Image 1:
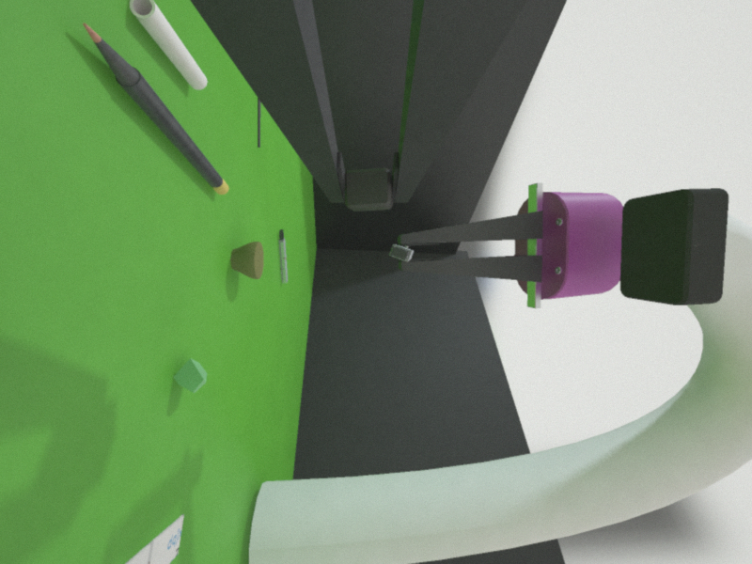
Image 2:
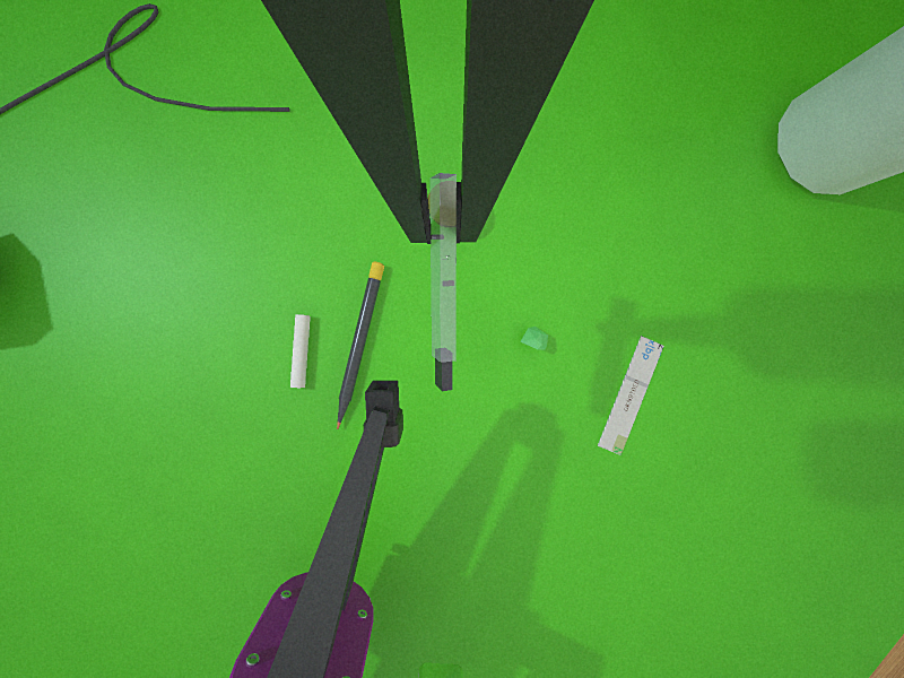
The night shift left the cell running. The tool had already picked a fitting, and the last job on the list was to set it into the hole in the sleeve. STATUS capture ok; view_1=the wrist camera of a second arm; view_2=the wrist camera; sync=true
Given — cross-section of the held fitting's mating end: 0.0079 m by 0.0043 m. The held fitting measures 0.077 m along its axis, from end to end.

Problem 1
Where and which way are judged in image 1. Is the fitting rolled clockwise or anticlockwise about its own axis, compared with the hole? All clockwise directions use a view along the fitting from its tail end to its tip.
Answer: Anticlockwise

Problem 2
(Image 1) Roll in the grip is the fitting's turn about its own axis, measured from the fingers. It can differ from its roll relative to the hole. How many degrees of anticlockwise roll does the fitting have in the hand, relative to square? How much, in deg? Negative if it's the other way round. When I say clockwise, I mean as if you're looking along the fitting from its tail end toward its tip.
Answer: 22

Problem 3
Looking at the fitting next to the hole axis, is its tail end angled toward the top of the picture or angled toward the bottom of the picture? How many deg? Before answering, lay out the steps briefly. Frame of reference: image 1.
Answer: Tip at (399, 253)
50 mm back along its center line: (403, 252)
If it were straight, that would be at (402, 251)
The difference has a component of 0.8 px toward the bottom of the picture
At about 1.59 px/mm, that's 0.8 / 1.59 = 0.5 mm
Its tail end leans asin(0.5 / 50) = 1° that way, so its tip points toward the top of the picture
=> Down, 1°

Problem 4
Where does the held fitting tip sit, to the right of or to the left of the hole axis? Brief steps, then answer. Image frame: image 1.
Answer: Tip at (399, 253), hole at (374, 197)
Gap along the axis ≈ 2.7 mm
Pushed straight in, it lands at (398, 253)
Its miss has a component of 24.4 px to the right
Scale that way ≈ 2.15 px/mm
Offset = 24.4 / 2.15 = 11.3 mm
=> Right

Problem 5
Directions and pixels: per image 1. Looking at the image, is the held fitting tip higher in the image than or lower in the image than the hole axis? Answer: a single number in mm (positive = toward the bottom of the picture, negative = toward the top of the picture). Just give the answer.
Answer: 25.7

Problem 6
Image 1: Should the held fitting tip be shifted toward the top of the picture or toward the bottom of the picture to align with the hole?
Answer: Up

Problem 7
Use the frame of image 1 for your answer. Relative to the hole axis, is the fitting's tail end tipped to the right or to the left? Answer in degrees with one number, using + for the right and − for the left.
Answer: 1
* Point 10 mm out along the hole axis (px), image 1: (377, 200)
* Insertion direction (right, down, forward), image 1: [-0.12, 0.11, -0.99]
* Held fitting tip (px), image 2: (443, 387)
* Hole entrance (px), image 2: (382, 385)
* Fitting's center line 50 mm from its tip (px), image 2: (443, 257)
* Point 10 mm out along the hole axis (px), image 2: (381, 362)
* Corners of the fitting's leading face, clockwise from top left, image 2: (435, 384), (445, 383), (452, 390), (442, 391)
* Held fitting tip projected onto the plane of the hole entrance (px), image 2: (443, 393)
